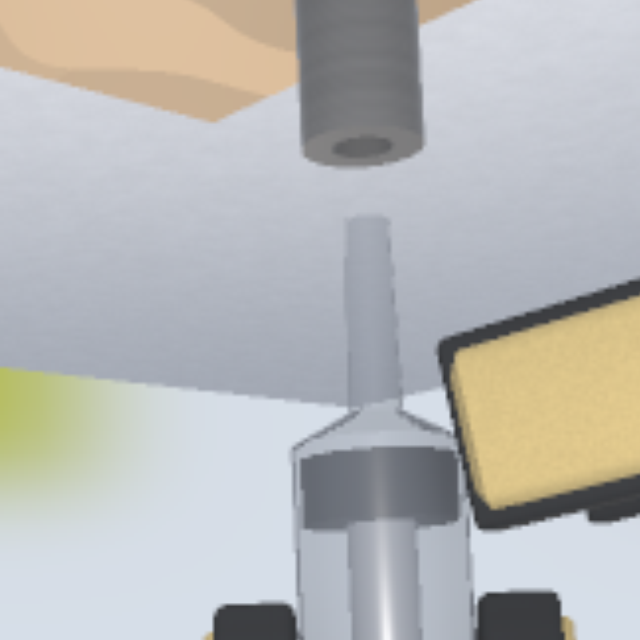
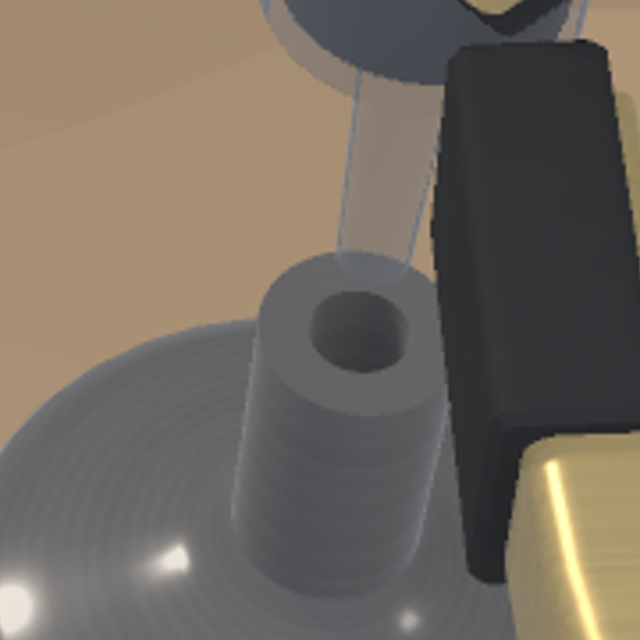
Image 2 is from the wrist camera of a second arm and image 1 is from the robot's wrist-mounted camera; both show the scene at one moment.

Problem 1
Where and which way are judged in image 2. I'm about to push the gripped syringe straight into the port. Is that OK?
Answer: Yes. It's lined up and straight, so guide it straight in.
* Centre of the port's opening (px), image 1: (363, 147)
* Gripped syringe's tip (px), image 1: (366, 221)
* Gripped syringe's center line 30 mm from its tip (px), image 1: (382, 543)
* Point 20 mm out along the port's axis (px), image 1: (373, 360)
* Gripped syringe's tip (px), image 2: (373, 254)
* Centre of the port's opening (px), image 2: (359, 331)
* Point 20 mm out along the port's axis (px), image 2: (401, 97)
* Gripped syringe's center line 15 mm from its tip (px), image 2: (406, 72)
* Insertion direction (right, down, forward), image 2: [0.00, 0.67, 0.74]
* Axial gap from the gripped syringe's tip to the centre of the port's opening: 7 mm
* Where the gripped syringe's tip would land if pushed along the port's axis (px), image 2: (359, 331)
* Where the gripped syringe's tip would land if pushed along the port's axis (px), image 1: (363, 147)
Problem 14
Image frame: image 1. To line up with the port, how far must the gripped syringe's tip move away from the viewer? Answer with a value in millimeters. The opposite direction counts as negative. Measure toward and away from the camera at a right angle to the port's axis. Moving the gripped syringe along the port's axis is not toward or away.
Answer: 0
